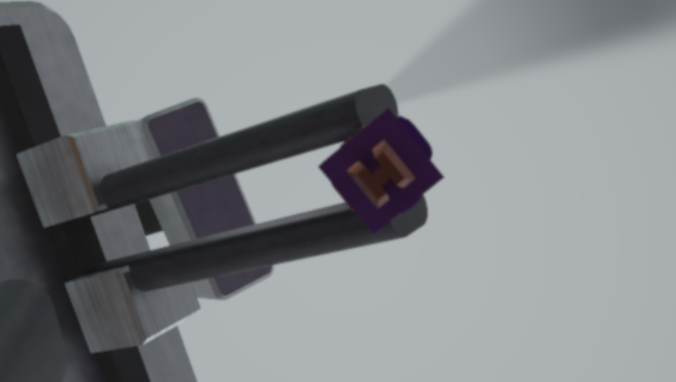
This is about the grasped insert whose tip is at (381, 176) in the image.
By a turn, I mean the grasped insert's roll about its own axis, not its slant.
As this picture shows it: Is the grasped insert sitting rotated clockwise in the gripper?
No
